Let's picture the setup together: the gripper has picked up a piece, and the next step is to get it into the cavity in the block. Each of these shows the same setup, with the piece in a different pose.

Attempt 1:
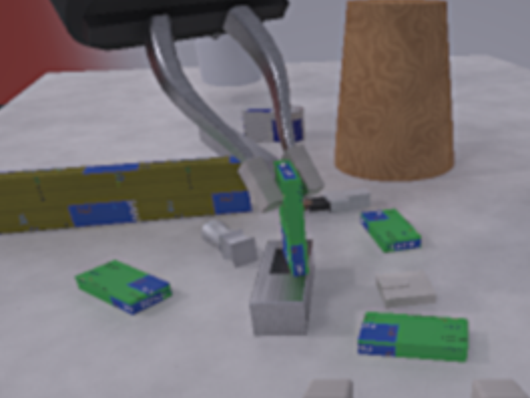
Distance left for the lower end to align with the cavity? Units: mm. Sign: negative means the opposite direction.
5

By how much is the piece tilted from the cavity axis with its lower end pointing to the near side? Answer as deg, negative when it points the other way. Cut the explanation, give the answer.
-4

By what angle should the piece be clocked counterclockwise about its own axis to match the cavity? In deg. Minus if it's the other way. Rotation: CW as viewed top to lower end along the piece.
-16

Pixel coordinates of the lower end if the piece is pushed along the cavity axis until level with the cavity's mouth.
(296, 265)

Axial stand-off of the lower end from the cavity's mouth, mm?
1 mm

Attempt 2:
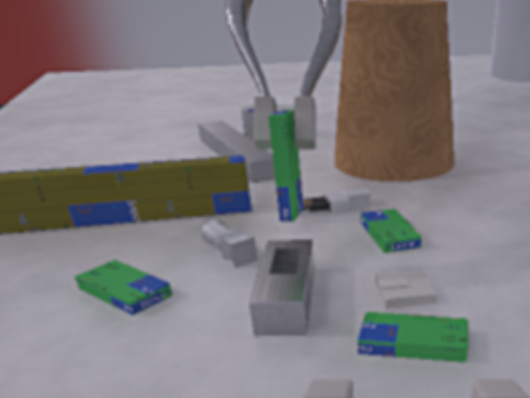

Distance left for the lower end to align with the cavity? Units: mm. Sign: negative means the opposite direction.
6

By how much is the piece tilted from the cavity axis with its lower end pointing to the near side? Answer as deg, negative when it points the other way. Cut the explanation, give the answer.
7

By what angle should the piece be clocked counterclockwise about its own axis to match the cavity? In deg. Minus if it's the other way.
5

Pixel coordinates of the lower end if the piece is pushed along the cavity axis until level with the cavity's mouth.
(295, 250)

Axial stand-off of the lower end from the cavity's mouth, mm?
20 mm

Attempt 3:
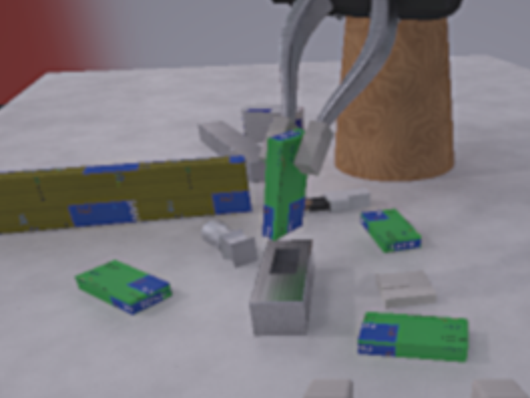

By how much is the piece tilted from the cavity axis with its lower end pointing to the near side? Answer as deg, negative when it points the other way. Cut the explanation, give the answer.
-4

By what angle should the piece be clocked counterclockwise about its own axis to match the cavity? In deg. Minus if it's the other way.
30

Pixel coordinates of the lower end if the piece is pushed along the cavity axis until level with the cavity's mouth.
(285, 254)

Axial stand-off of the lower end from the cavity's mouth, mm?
13 mm

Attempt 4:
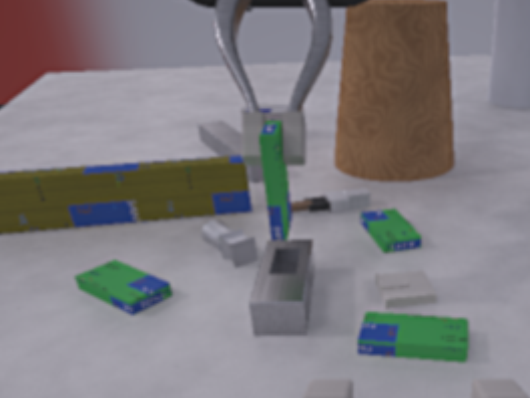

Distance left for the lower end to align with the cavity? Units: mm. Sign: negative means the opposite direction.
0

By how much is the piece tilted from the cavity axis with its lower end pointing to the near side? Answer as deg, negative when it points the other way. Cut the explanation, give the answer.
0

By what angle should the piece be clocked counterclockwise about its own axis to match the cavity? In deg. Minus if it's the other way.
0

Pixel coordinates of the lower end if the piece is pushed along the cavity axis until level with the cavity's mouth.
(285, 260)

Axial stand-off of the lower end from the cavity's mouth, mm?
17 mm

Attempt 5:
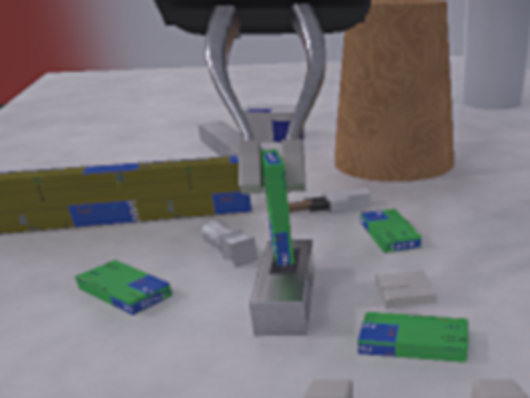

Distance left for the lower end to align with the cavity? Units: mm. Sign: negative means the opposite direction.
-1

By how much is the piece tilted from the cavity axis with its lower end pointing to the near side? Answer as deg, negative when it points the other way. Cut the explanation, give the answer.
0

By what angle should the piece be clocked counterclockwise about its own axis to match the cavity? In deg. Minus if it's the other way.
-14

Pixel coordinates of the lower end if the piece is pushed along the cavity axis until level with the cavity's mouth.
(283, 263)

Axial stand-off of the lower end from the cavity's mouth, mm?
5 mm

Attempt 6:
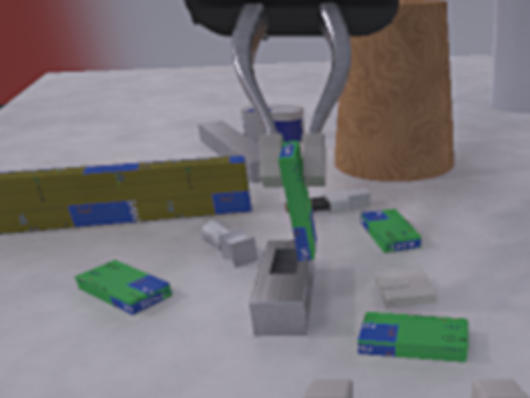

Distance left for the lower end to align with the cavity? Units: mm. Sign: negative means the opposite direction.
12

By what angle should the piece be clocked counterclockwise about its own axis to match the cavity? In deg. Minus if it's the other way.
-1

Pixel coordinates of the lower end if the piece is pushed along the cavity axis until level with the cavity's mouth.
(309, 267)

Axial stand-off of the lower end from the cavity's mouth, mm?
10 mm

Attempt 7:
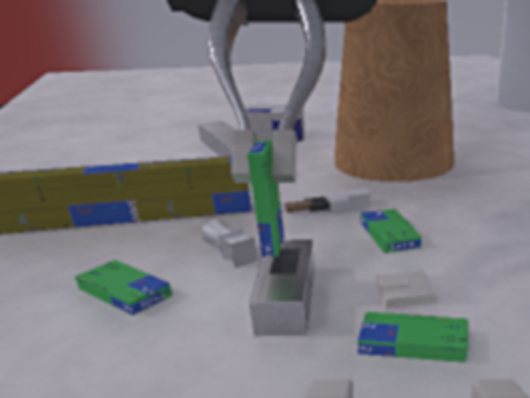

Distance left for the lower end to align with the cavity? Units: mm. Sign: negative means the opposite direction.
-5

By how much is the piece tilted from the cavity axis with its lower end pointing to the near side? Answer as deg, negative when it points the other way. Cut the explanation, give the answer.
2

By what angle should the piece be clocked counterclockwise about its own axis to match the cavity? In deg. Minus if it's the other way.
2

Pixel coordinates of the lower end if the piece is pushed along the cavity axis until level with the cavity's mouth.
(275, 263)

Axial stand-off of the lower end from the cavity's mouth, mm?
9 mm

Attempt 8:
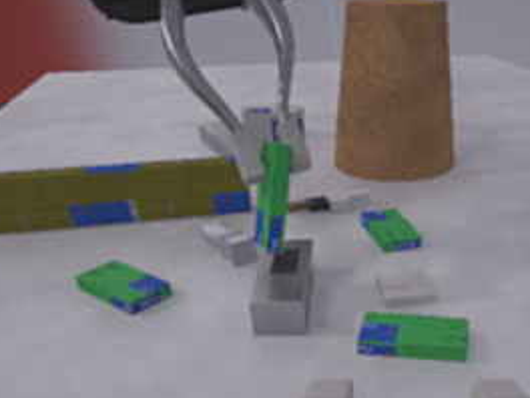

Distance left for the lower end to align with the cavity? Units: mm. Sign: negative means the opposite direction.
-8

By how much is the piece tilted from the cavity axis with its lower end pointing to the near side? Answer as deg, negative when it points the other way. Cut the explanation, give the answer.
13

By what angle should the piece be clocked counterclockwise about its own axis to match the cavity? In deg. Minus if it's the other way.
-22

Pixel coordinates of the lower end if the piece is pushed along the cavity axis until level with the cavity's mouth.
(270, 268)

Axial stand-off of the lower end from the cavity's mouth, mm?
11 mm
